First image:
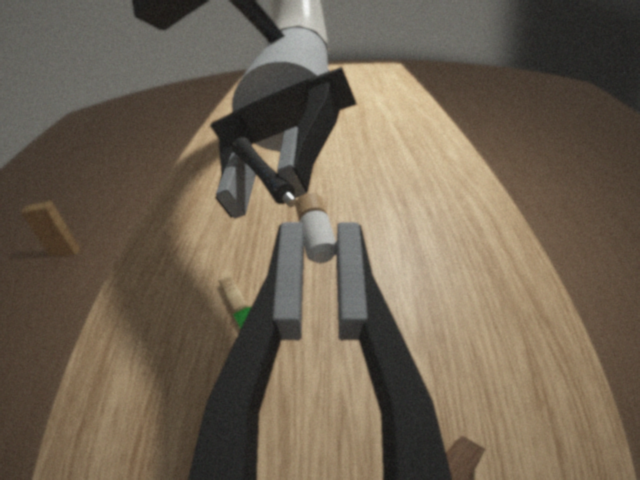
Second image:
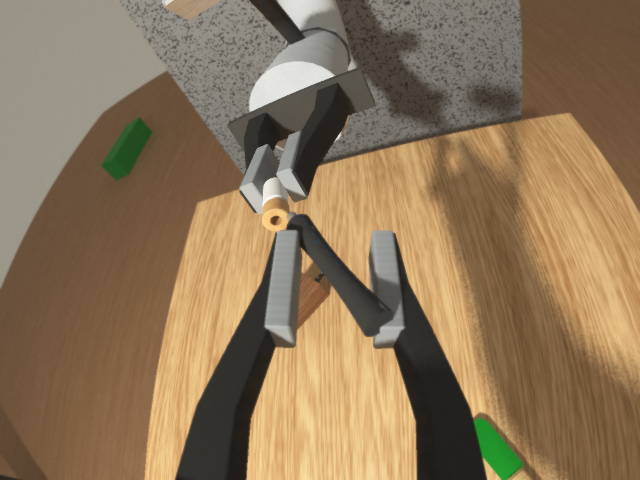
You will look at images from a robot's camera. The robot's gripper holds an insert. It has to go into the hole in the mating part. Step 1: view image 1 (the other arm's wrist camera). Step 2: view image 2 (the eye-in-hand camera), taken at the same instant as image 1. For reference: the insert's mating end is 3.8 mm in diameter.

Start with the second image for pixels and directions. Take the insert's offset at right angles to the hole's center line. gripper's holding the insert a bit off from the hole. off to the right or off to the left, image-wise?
to the right
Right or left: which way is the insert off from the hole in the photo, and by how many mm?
Right, 5 mm
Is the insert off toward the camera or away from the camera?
toward the camera
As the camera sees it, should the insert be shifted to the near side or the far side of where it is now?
the far side
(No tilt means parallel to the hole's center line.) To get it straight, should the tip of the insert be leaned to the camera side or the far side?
Lean it 2° to the camera side.
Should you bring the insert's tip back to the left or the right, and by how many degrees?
The right, 21°
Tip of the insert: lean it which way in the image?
Right
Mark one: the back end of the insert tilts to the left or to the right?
right
